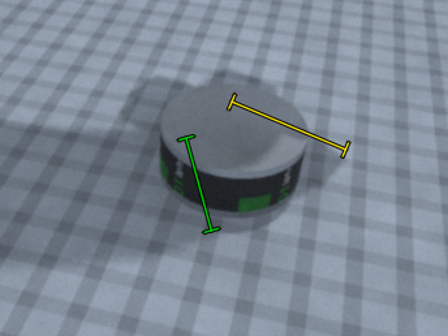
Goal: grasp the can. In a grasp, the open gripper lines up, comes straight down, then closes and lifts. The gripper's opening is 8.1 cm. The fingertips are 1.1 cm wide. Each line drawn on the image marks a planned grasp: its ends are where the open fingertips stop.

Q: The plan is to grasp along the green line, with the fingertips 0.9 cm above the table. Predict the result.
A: A finger hits the can on the way in.
